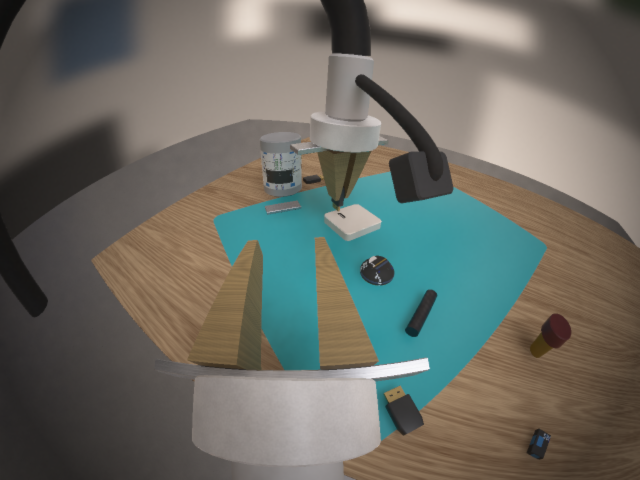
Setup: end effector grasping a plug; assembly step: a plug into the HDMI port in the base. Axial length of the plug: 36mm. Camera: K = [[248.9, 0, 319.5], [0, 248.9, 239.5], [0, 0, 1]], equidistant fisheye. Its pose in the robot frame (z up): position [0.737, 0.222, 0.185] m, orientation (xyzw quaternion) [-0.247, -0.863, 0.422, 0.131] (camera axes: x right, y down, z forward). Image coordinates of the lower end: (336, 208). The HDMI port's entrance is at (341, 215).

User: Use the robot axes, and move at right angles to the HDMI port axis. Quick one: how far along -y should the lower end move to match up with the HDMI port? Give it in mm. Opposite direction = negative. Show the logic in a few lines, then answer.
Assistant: Move right ≈ 7.7 mm, along [-0.79, 0.62, 0.00]
Move to the far side ≈ -7.9 mm, along [-0.62, -0.79, 0.00]
y: 7.7 × 0.62 + -7.9 × -0.79 = 11.0 mm
Answer: -11.0
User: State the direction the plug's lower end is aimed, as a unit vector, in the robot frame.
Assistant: [0.00, -0.06, -1.00]
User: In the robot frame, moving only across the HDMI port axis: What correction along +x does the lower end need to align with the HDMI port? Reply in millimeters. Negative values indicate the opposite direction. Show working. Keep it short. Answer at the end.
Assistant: Move right ≈ 7.7 mm, along [-0.79, 0.62, 0.00]
Move to the far side ≈ -7.9 mm, along [-0.62, -0.79, 0.00]
x: 7.7 × -0.79 + -7.9 × -0.62 = -1.2 mm
Answer: -1.2
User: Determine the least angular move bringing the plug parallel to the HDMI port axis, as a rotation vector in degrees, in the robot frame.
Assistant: [3, 0, 0]
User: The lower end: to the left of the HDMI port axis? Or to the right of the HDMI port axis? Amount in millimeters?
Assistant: left, 7.7 mm
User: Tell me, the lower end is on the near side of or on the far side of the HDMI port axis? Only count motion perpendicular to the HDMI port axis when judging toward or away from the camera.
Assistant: far side
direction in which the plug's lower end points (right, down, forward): [-0.05, 0.76, 0.64]
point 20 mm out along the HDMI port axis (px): (342, 202)
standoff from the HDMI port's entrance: 5.0 mm
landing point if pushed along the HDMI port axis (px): (336, 212)
